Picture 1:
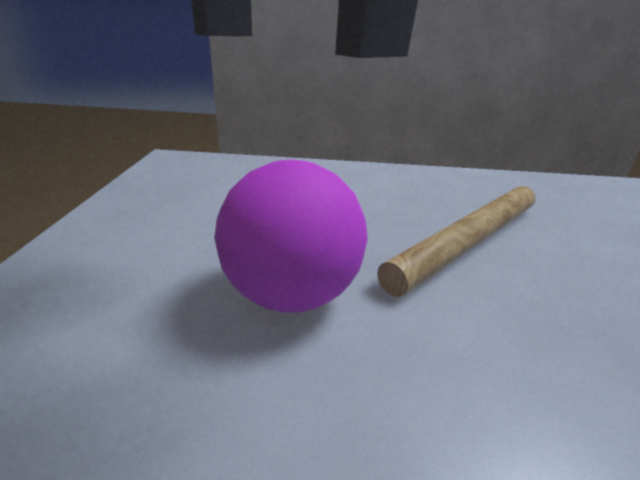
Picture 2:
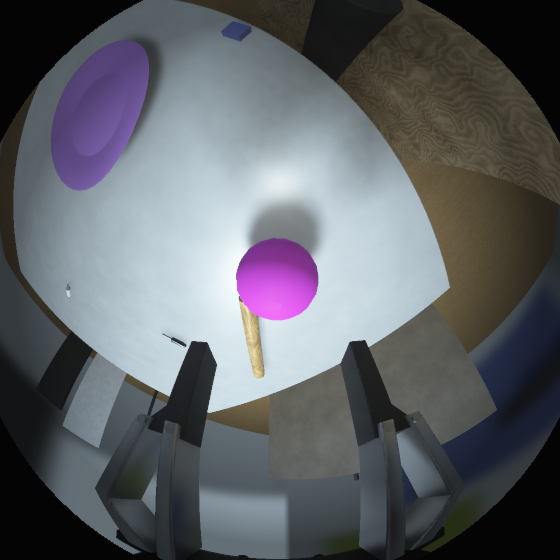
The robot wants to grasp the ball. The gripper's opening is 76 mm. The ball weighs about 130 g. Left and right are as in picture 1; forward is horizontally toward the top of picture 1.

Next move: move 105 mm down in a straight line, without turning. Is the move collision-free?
No
